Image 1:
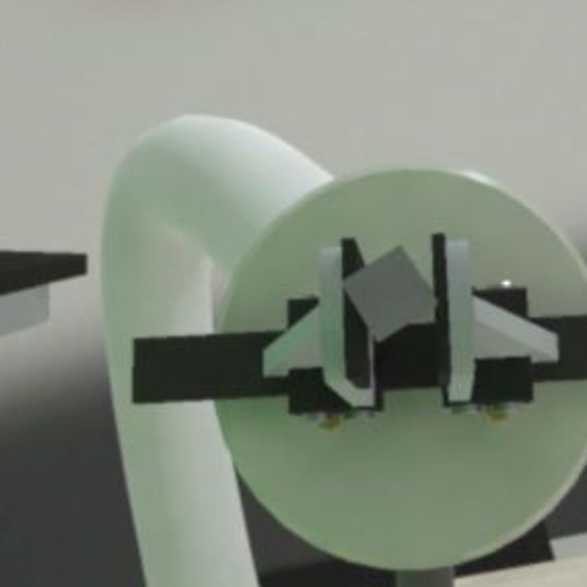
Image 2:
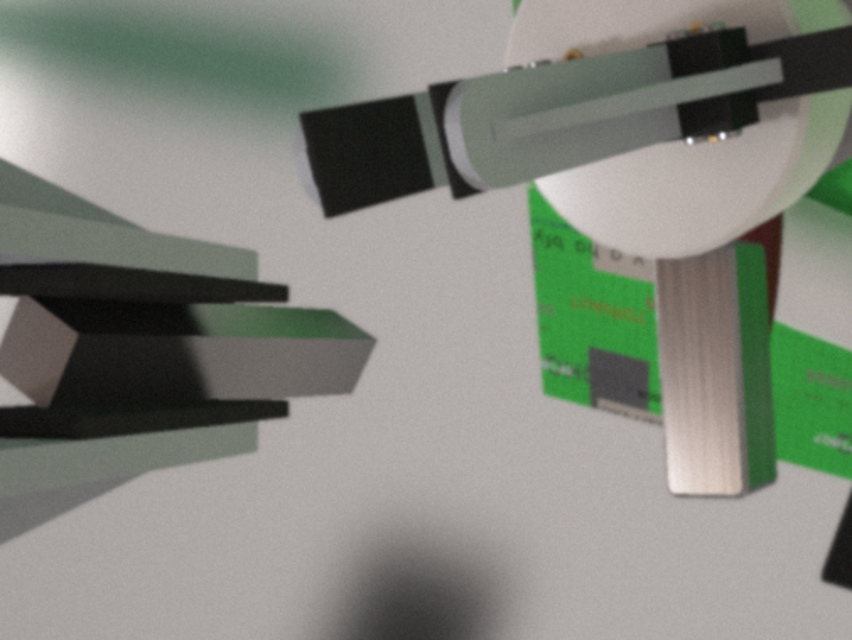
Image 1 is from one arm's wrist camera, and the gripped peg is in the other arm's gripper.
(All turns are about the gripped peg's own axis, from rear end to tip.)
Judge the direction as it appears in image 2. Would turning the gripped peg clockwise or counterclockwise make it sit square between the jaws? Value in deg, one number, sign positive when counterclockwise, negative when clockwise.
29

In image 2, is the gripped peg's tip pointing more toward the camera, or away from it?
Away

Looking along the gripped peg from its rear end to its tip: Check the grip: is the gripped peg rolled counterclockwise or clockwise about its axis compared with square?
Clockwise
